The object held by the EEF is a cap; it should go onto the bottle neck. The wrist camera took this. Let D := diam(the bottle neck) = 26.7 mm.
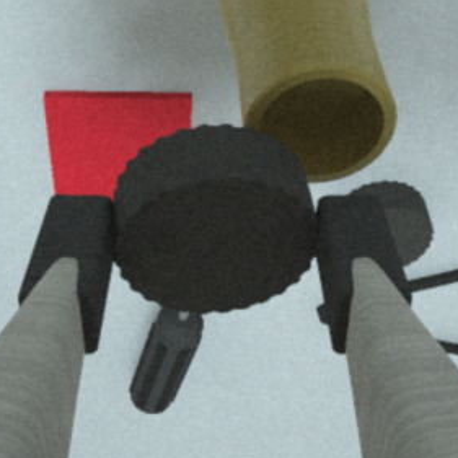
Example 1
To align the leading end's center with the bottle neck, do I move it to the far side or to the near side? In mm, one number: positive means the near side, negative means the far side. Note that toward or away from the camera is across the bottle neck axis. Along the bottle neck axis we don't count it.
8.0
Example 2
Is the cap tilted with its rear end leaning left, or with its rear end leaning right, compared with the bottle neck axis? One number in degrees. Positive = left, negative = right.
-3.3
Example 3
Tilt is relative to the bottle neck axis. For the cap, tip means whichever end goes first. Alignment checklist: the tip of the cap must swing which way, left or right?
right
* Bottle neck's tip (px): (321, 129)
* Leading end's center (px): (211, 197)
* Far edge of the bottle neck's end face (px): (324, 182)
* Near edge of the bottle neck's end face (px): (317, 69)
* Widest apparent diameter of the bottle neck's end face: 149 px
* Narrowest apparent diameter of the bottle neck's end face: 111 px
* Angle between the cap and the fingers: 14.5 deg
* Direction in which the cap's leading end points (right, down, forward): [-0.10, -0.54, 0.84]
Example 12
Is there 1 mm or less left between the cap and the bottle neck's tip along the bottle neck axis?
No
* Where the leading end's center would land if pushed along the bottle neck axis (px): (210, 177)
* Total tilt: 3.3 deg
